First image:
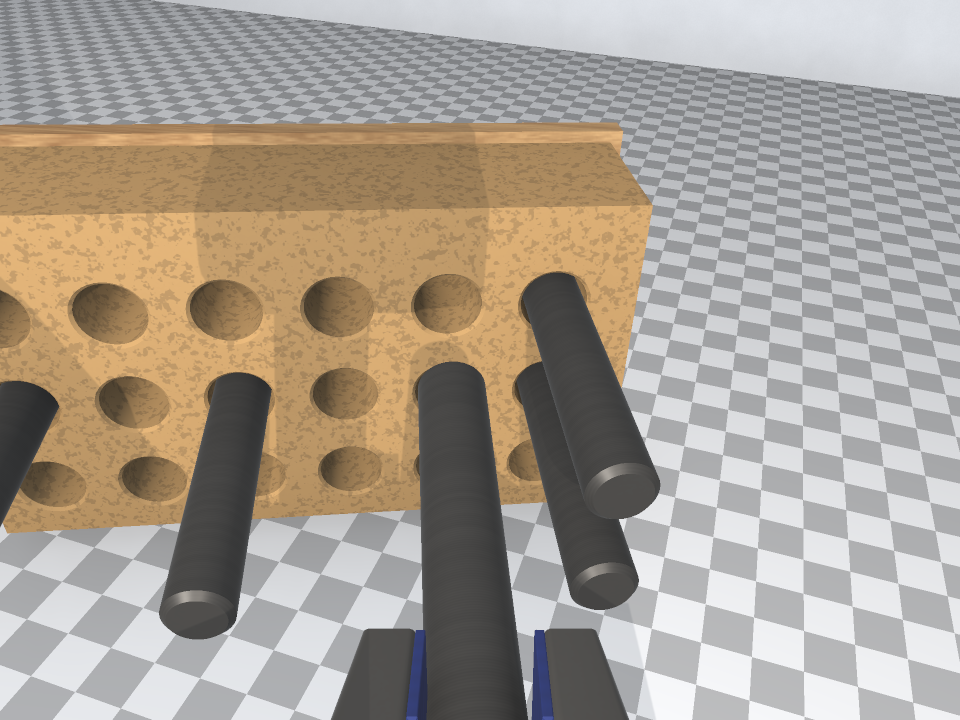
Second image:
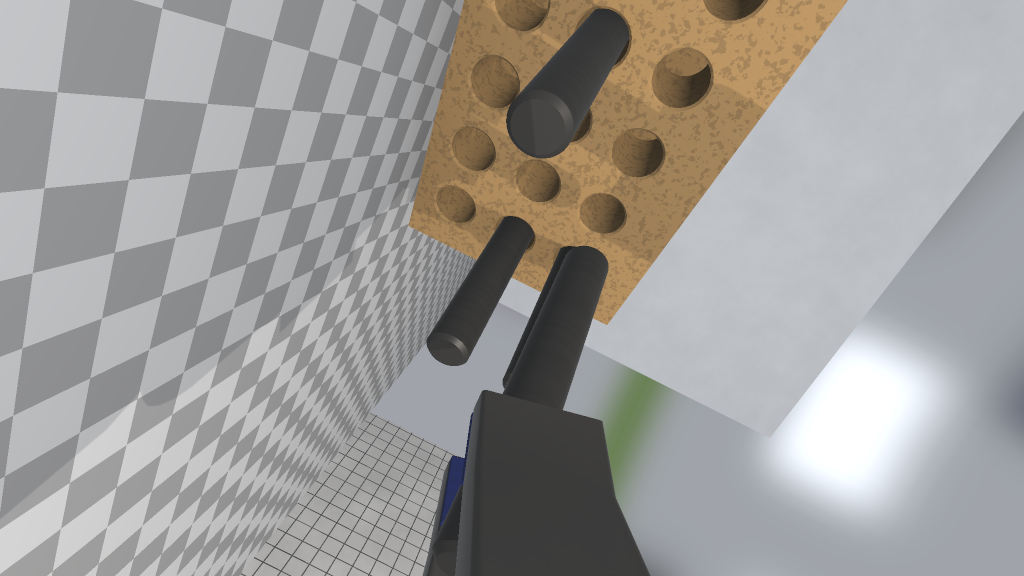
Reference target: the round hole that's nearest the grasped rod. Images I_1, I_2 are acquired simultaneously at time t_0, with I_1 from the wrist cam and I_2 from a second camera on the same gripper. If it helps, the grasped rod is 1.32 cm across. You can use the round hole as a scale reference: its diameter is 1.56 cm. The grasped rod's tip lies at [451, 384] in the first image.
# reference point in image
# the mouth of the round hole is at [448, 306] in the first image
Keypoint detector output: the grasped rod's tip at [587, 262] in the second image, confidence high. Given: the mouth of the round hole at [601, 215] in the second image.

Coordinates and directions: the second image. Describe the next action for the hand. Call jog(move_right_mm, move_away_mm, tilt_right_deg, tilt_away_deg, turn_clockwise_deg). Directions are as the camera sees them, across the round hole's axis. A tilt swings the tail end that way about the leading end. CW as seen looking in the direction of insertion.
jog(-0.8, 1.8, 1, 2, 0)
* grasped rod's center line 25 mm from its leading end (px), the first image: [458, 474]
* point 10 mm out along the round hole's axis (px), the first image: [452, 330]
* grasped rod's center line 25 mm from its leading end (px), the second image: [566, 314]
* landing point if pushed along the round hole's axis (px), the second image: [605, 211]
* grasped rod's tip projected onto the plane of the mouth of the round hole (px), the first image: [440, 304]
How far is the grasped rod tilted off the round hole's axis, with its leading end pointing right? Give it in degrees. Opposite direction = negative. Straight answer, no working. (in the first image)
2
